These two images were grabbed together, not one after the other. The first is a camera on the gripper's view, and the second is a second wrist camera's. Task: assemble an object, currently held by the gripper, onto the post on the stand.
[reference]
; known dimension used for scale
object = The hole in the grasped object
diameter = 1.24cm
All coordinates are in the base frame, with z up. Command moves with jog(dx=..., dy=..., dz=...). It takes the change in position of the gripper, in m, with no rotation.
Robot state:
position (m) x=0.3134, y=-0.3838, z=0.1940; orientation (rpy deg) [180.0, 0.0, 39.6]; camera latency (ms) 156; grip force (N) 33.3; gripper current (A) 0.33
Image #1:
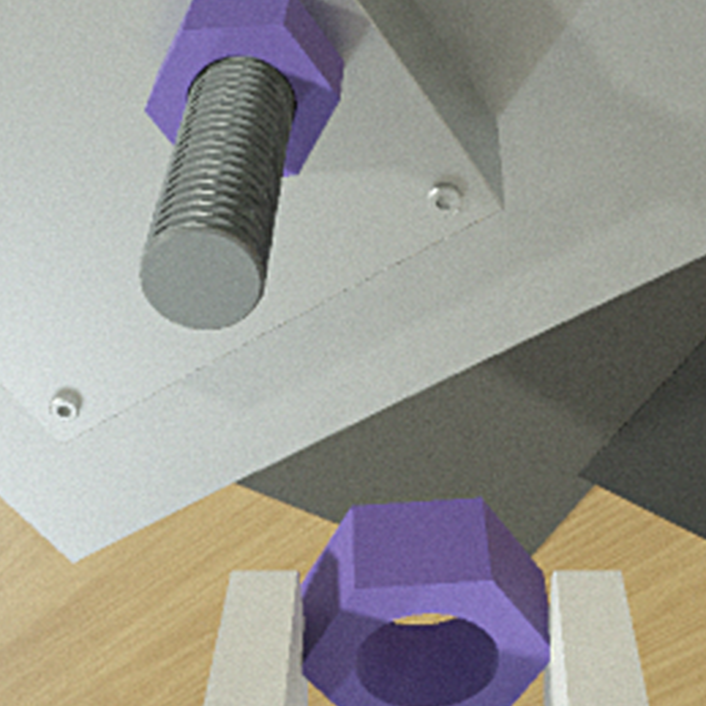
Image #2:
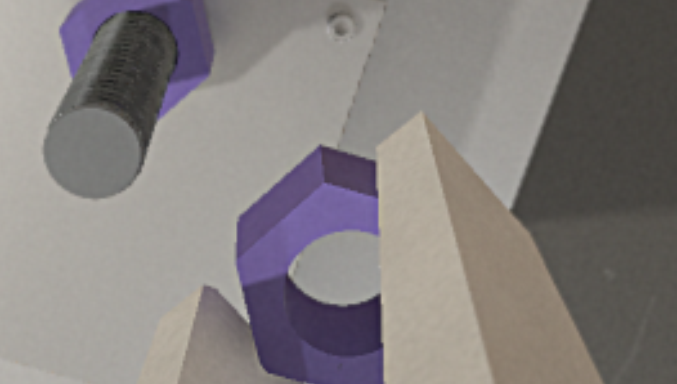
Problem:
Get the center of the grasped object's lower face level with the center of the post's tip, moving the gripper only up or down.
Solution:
jog(dx=0.0000, dy=0.0000, dz=-0.0182)
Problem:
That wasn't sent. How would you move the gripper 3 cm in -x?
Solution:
jog(dx=-0.0300, dy=0.0000, dz=0.0000)
